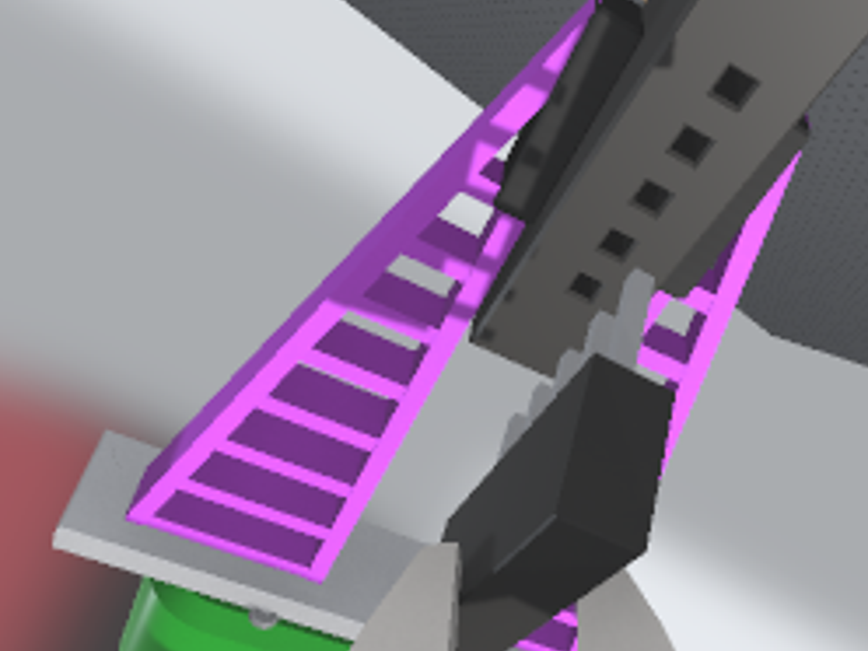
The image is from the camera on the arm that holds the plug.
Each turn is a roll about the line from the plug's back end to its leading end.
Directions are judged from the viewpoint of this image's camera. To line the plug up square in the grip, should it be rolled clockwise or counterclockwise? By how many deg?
counterclockwise, 27 degrees
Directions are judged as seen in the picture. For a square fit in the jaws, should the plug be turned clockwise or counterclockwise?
counterclockwise
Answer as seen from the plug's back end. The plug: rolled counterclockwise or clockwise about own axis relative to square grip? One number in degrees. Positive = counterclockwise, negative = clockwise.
-27
